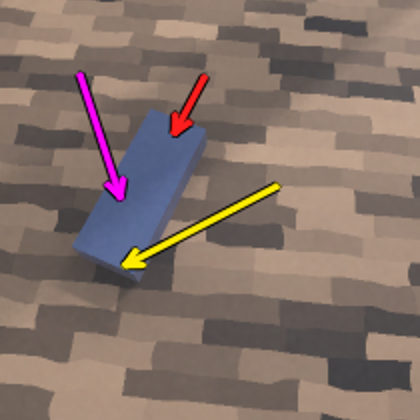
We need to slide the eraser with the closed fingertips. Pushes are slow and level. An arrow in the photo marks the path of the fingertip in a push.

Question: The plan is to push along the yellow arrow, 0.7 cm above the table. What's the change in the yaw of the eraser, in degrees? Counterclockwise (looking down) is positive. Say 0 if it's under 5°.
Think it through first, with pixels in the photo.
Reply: The push goes from (276, 186) to (125, 265).
In the photo, it goes mostly left.
The center of mass is at (145, 191).
The push's line passes below the center of mass.
Pushing left, below the center of mass, turns it clockwise.
Answer: -17
